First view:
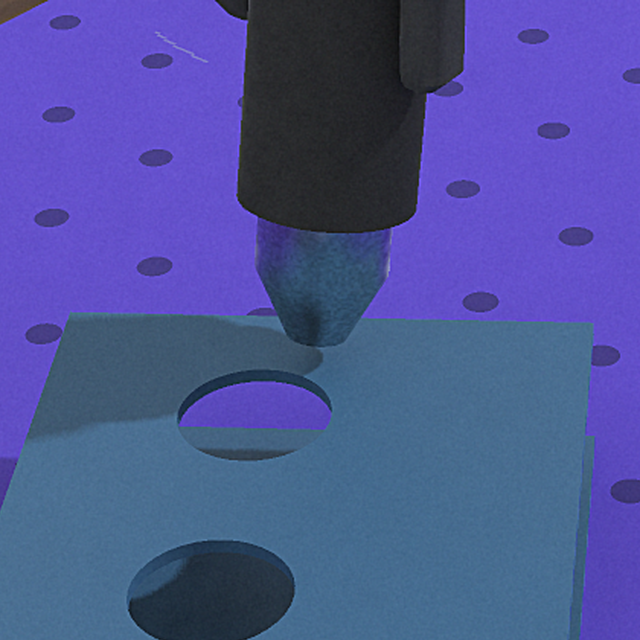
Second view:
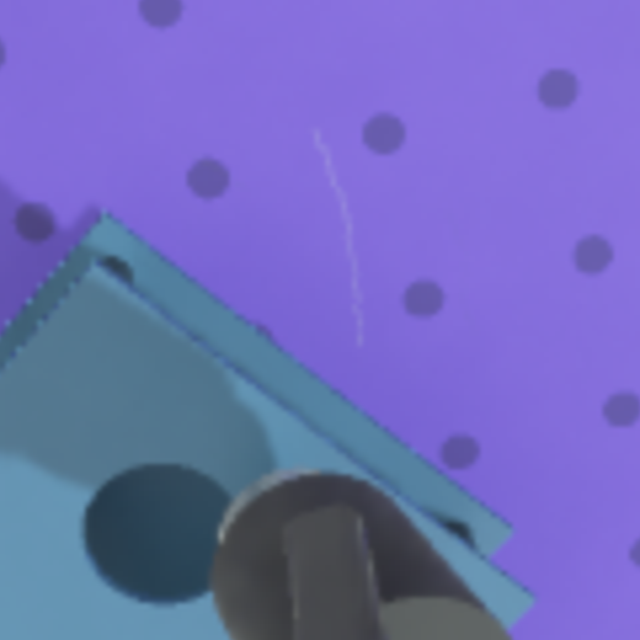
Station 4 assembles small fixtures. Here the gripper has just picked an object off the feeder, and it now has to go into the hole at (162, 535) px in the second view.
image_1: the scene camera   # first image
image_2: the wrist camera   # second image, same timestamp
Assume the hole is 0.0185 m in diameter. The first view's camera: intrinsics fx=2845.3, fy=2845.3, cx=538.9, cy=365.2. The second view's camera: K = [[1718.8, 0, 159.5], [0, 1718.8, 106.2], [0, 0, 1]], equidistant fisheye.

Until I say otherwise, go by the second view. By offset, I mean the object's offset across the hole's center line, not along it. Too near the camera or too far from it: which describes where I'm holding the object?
Too near the camera.
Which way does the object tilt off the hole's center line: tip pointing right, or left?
Left
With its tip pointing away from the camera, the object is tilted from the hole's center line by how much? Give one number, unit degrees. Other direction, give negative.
5
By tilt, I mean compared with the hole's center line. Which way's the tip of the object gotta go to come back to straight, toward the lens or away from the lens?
Toward
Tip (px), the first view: x=316, y=334
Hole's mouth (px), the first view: x=254, y=414
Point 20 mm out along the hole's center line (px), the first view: x=241, y=274
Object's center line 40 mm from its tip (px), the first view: x=340, y=19
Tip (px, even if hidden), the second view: x=272, y=509
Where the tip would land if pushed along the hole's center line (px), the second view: x=272, y=495
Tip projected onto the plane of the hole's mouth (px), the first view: x=318, y=357
